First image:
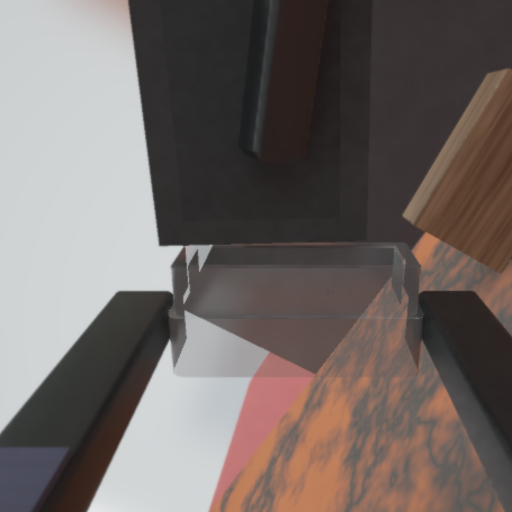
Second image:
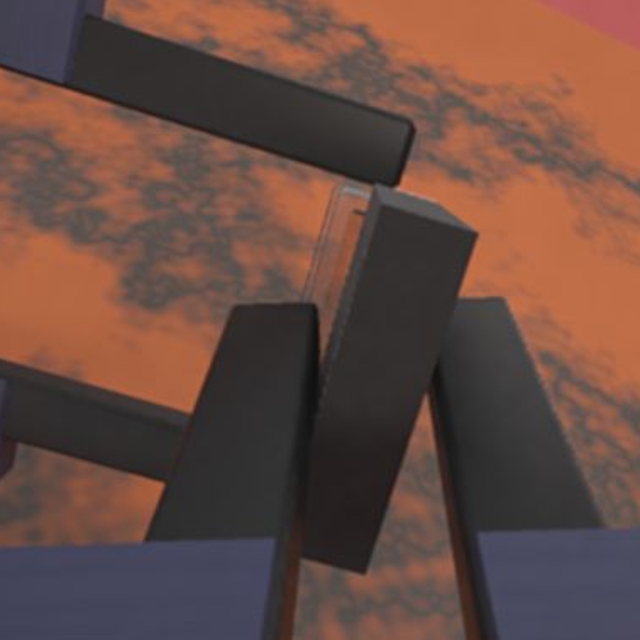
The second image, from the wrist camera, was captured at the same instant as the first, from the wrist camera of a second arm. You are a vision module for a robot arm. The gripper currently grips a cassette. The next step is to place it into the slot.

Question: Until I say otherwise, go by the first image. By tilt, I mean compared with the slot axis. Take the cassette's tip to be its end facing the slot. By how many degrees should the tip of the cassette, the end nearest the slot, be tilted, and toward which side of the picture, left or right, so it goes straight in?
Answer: 2° to the left
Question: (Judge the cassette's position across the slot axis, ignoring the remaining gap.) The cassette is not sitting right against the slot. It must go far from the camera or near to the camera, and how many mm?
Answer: Near to the camera, by 1.4 mm.
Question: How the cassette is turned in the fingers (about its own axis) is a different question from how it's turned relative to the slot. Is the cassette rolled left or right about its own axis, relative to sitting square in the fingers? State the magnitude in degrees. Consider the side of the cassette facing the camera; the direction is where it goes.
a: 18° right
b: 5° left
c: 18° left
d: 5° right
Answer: c
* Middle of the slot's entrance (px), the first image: (295, 254)
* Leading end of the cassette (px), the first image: (264, 236)
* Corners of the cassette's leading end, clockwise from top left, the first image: (169, 233), (360, 228), (366, 240), (159, 246)
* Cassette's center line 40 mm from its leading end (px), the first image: (253, 26)
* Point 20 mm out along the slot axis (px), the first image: (295, 158)
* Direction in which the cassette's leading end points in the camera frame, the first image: [0.03, 0.92, 0.39]
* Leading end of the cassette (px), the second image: (368, 316)
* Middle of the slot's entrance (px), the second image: (351, 346)
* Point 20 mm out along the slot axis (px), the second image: (347, 379)
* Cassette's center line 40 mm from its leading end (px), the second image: (371, 379)
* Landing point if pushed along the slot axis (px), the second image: (368, 311)
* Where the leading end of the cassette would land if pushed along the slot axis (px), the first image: (264, 252)
